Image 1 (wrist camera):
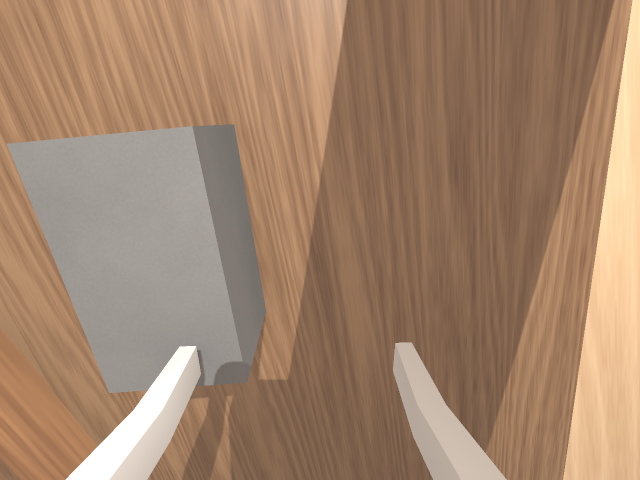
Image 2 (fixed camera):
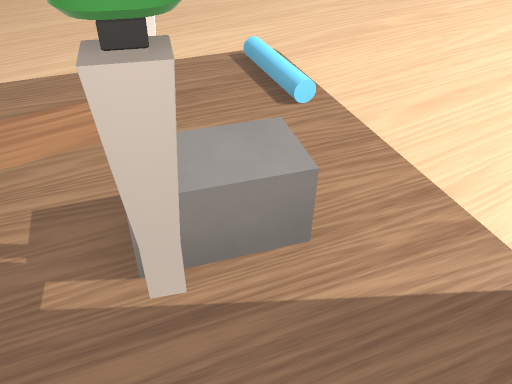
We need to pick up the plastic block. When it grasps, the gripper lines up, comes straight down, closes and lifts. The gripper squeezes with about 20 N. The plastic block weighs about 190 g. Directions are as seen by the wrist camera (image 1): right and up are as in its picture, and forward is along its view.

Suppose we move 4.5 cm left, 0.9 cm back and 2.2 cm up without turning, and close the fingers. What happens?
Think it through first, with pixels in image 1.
Open fingertips: [38, 299] and [253, 295]
Their height above the table: 5.3 cm
Way in: clear.
Between the pads: nothing. They close 0.6 cm short of it.
Answer: The fingers miss it, and close on air.

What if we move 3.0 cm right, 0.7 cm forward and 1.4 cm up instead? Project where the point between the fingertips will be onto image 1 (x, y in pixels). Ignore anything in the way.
[382, 311]

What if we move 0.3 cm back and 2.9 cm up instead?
[295, 272]

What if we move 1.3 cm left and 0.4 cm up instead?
[257, 346]
